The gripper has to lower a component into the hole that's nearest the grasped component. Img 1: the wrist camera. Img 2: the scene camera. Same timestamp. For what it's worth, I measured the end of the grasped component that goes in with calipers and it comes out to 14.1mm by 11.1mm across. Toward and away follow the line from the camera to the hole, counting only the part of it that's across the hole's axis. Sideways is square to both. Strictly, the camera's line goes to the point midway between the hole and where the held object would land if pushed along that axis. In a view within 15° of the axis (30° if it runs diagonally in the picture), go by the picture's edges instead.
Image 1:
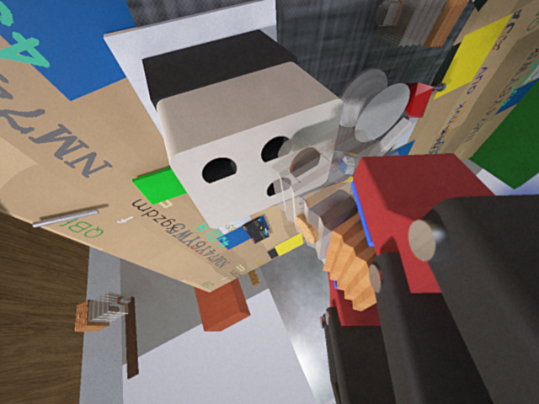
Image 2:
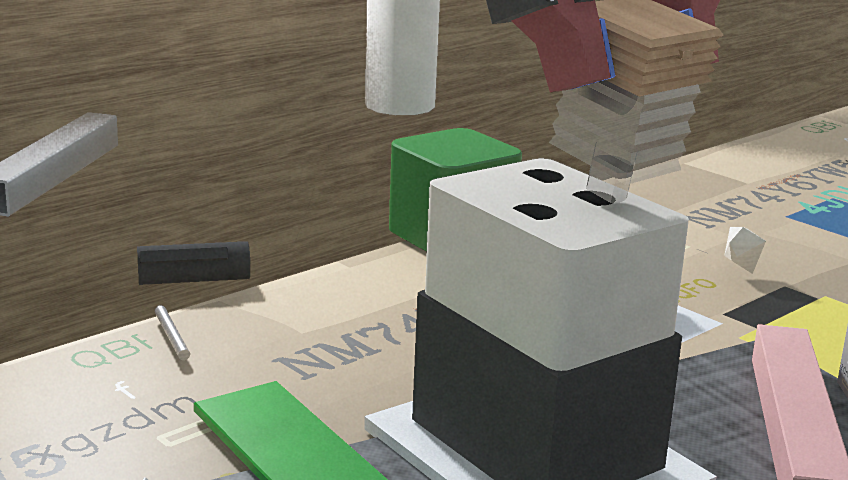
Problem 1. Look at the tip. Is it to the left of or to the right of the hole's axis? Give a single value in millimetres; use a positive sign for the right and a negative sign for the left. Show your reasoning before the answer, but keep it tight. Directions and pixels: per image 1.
Tip at (290, 150), hole at (276, 150)
Gap along the axis ≈ 3.2 mm
Pushed straight in, it lands at (287, 146)
Its miss has a component of 11.7 px to the right
Scale that way ≈ 2.29 px/mm
Offset = 11.7 / 2.29 = 5.1 mm
=> 5.1

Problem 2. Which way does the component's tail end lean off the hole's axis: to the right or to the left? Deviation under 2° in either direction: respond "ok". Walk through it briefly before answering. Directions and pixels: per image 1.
Tip at (290, 150)
30 mm back along its center line: (338, 194)
If it were straight, that would be at (329, 200)
The difference has a component of 10.9 px to the right
At about 2.85 px/mm, that's 10.9 / 2.85 = 3.8 mm
Its tail end leans asin(3.8 / 30) = 7° that way, so its tip points to the left
=> Right
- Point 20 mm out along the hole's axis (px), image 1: (298, 181)
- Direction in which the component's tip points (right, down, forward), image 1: [-0.53, -0.67, 0.53]
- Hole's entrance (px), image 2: (593, 198)
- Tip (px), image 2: (606, 193)
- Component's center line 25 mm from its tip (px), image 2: (621, 125)
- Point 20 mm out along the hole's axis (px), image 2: (598, 141)
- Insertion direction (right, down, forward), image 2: [-0.04, 0.93, 0.37]
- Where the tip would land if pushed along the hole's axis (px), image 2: (605, 202)

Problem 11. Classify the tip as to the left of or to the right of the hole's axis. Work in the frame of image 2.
Right

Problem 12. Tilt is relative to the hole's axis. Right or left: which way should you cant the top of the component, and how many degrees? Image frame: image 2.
Left, 6 degrees

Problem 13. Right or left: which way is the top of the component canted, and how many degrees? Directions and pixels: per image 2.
Right, 6 degrees
